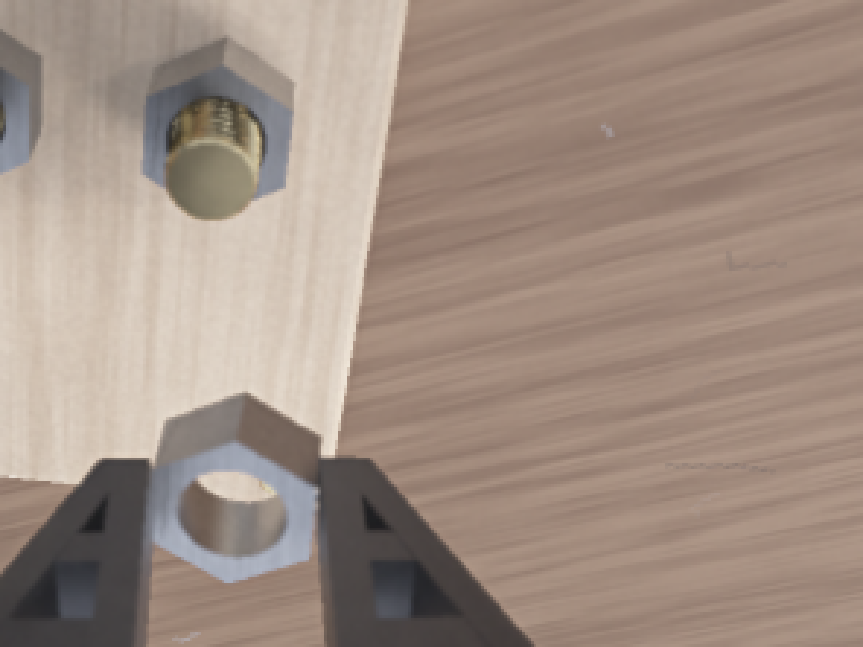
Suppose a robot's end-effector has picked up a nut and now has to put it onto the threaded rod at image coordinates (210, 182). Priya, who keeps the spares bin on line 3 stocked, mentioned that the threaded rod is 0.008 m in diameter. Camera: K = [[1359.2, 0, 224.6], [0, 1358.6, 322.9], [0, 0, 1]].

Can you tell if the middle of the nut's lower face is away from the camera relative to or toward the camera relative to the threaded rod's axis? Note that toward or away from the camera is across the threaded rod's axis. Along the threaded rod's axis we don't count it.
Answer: away
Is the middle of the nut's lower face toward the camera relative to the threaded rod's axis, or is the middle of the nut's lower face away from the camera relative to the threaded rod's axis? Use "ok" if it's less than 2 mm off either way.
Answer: away
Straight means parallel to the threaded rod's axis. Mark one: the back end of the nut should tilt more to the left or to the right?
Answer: right
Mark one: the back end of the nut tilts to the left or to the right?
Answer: left
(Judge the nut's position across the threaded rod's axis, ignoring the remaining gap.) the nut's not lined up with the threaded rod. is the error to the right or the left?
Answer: to the right
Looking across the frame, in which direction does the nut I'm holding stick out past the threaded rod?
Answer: To the right.
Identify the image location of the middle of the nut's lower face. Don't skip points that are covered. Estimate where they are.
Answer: [241, 460]
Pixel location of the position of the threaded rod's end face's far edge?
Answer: [206, 222]
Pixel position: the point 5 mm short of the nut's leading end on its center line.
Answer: [234, 500]
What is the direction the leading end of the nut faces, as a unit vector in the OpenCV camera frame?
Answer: [0.13, -0.55, 0.83]
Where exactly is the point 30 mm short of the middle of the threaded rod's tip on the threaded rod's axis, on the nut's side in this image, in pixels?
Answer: [176, 395]
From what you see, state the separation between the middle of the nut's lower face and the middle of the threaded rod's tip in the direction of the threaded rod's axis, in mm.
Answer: 12.4 mm
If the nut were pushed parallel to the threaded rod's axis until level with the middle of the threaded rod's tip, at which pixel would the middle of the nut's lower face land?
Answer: [248, 374]
